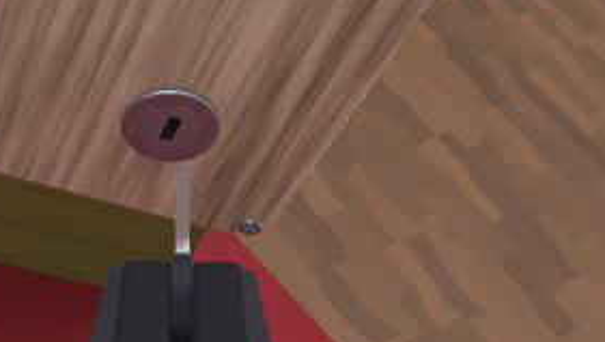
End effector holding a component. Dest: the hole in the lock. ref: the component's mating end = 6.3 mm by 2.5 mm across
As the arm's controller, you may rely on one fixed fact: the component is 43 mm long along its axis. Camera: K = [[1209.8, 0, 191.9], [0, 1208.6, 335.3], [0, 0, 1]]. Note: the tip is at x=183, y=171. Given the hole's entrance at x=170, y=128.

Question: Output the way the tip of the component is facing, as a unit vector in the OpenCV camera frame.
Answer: [0.01, -0.82, 0.58]

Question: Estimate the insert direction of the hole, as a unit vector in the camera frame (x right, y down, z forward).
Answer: [0.01, -0.82, 0.58]

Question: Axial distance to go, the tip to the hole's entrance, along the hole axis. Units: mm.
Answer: 17.1 mm

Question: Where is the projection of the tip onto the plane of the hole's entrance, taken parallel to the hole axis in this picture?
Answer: x=184, y=107

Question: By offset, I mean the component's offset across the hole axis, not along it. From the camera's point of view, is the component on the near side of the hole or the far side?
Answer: The near side.

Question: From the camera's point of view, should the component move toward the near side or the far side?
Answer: Toward the far side.

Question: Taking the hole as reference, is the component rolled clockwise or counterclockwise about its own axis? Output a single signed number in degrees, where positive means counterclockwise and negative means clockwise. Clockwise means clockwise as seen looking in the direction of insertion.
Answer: 21

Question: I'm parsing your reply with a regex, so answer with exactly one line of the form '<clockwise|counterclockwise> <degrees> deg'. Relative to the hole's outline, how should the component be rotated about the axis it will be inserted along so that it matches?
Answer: clockwise 21 deg

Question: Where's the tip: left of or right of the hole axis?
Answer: Right

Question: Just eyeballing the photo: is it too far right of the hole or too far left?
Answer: It's too far right.
